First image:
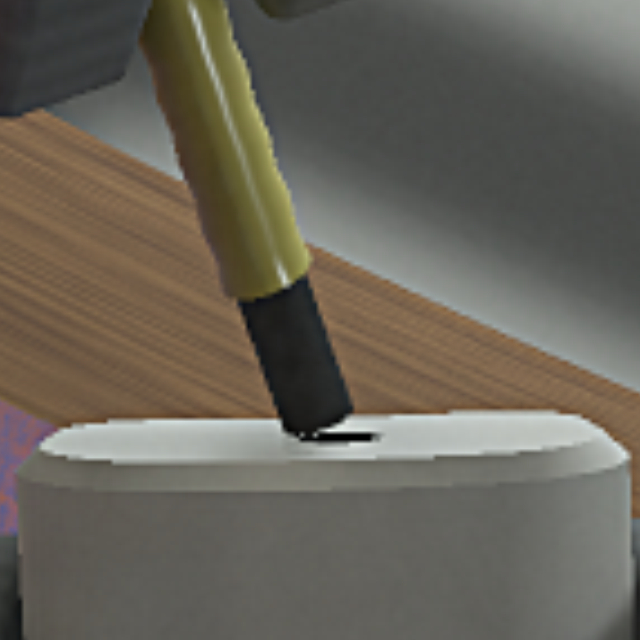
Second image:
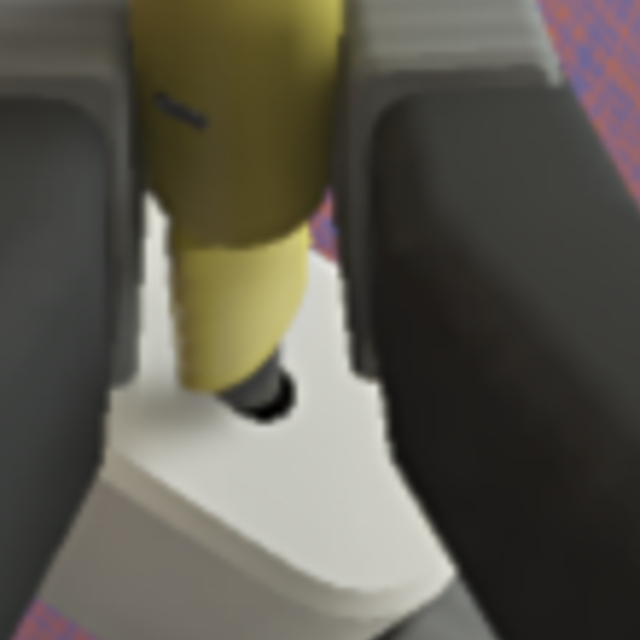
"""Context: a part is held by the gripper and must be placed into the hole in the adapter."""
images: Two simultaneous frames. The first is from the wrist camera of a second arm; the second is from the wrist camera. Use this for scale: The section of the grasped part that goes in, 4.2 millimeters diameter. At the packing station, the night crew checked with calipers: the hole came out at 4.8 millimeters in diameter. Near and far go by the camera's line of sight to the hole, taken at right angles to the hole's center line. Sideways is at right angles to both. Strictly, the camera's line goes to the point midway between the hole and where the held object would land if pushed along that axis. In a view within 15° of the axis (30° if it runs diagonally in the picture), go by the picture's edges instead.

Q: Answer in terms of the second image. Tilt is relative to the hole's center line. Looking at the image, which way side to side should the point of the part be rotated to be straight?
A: Left

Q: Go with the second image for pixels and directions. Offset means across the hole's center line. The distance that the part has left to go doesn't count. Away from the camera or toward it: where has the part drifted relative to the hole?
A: Toward it

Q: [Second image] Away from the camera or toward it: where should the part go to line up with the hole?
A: Away from it

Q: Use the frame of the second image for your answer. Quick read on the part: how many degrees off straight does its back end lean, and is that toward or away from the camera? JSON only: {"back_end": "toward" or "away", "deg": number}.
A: {"back_end": "toward", "deg": 13}

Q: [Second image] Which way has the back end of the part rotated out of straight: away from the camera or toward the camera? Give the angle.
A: Toward the camera, 13°

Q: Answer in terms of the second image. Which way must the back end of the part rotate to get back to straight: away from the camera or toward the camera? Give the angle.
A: Away from the camera, 13°

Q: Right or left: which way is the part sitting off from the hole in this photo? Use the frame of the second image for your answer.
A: left

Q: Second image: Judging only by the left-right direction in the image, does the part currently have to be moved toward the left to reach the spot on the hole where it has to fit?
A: No
